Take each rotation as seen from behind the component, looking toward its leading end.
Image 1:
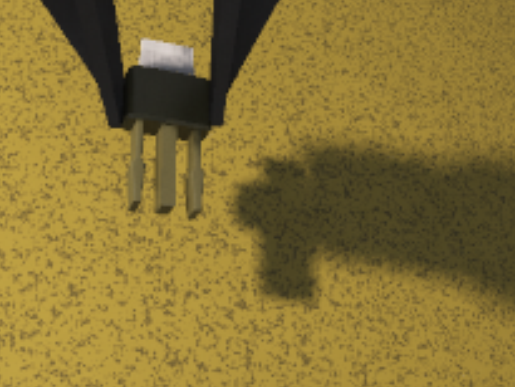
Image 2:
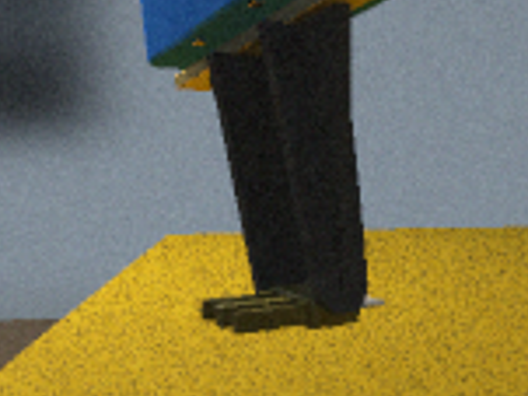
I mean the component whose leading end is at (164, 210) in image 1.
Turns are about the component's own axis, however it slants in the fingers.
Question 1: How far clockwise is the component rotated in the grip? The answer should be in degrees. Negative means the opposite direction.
-19

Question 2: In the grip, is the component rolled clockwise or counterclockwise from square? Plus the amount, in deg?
counterclockwise, 19 degrees

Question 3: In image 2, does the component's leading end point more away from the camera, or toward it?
toward
